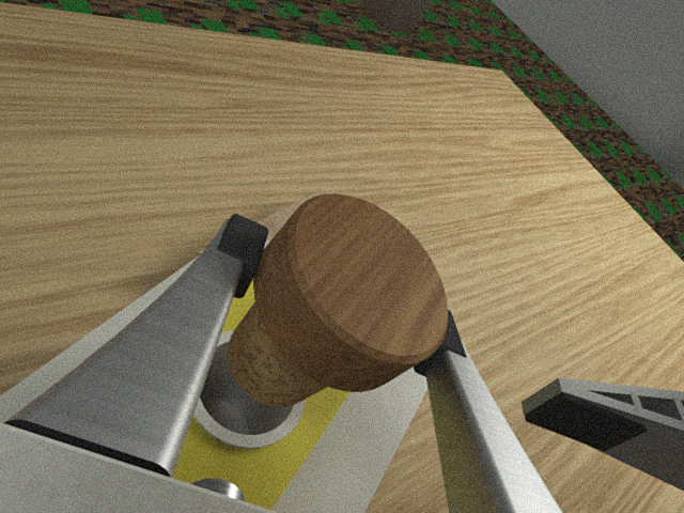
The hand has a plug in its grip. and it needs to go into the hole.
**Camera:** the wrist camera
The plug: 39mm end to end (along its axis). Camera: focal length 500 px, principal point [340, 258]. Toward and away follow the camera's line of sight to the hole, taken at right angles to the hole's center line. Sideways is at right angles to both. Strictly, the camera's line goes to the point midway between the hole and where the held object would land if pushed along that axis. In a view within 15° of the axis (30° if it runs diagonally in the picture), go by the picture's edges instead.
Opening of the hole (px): [248, 384]
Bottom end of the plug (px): [273, 359]
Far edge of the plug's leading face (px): [296, 328]
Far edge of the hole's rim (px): [274, 350]
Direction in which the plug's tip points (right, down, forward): [-0.55, 0.54, 0.64]
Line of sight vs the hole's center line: 30 degrees

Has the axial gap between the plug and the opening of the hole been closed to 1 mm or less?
No
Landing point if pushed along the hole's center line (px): [250, 389]

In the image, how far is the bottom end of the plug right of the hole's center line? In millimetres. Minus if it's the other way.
1.2

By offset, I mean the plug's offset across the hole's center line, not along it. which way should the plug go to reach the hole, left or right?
left

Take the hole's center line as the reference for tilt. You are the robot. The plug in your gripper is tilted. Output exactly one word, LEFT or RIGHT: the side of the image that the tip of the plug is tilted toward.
LEFT

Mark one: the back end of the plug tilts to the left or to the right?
right
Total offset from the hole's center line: 1.5 mm
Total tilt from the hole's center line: 8 degrees
